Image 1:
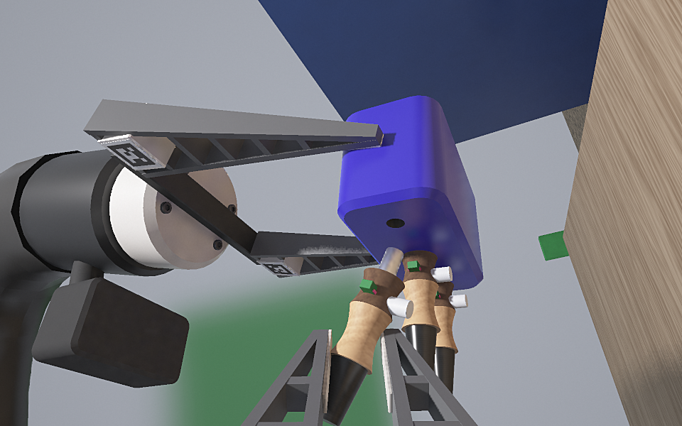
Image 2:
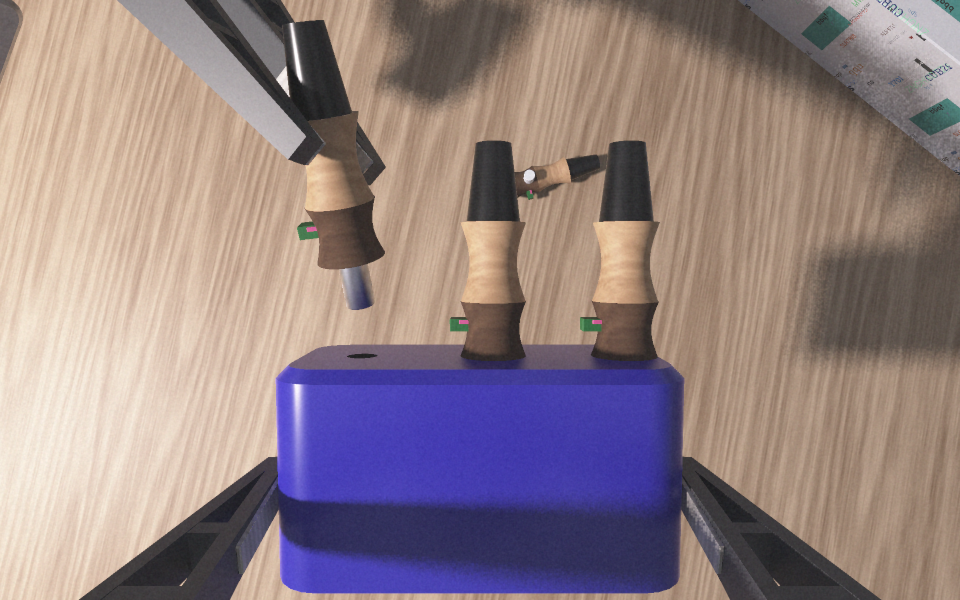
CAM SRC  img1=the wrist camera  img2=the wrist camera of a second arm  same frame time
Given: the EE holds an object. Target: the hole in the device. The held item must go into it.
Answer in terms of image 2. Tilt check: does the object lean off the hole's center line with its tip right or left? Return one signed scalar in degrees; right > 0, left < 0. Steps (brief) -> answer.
Tip at (361, 304)
30 mm back along its center line: (325, 130)
If it were straight, that would be at (358, 131)
The difference has a component of 32.2 px left
At about 6.18 px/mm, that's 32.2 / 6.18 = 5.2 mm
Its tail end leans asin(5.2 / 30) = 10° that way, so its tip points right
Final answer: 10
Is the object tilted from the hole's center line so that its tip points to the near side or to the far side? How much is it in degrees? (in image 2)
17° to the far side
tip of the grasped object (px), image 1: (395, 251)
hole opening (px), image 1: (395, 223)
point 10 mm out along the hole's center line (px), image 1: (395, 254)
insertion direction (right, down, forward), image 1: [0.07, -0.85, 0.53]
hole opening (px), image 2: (362, 355)
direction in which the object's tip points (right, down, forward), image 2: [0.12, 0.92, 0.37]
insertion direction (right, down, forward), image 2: [0.00, 1.00, 0.07]
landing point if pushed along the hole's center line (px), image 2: (361, 355)
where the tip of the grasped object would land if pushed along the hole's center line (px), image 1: (395, 223)
